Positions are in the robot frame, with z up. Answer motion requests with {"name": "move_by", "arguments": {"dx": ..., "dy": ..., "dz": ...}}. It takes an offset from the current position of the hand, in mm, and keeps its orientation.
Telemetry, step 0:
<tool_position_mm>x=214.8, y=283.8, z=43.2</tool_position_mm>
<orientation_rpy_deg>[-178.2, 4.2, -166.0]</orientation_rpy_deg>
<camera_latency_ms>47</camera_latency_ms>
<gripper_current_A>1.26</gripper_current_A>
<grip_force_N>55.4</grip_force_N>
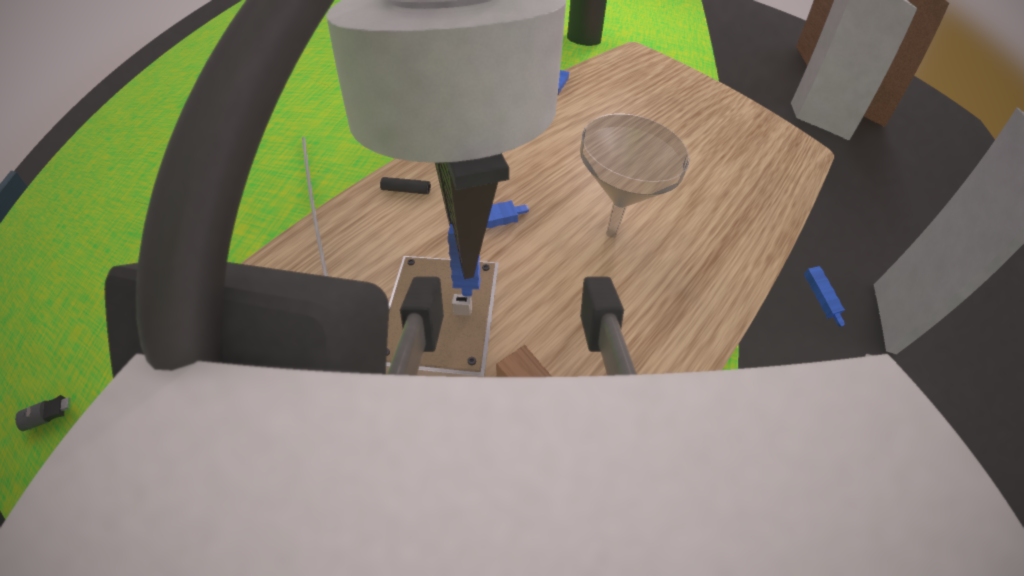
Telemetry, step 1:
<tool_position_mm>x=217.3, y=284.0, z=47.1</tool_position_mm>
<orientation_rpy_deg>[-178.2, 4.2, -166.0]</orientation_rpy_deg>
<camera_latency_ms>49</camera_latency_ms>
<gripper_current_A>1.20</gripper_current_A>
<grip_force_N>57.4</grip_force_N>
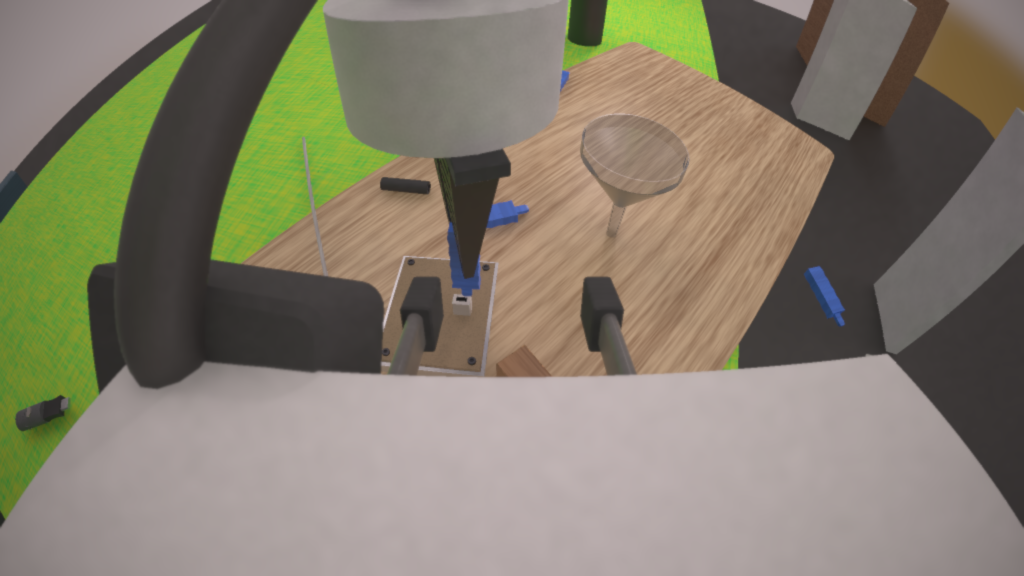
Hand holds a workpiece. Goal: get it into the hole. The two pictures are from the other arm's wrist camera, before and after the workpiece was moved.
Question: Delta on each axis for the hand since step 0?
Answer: x=2.5, y=0.2, z=3.9
